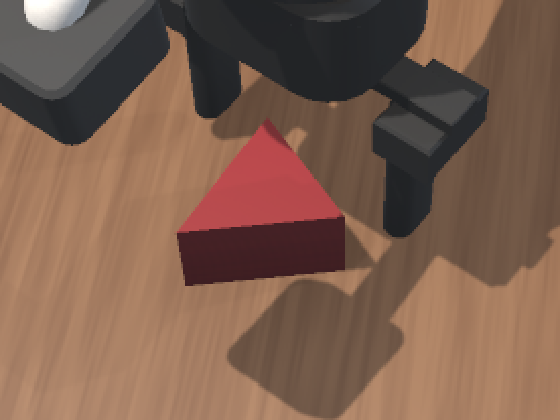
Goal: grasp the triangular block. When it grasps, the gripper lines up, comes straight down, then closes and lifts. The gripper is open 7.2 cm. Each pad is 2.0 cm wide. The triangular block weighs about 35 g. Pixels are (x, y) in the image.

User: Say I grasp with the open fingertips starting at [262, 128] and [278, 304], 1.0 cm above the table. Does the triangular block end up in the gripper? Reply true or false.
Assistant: true
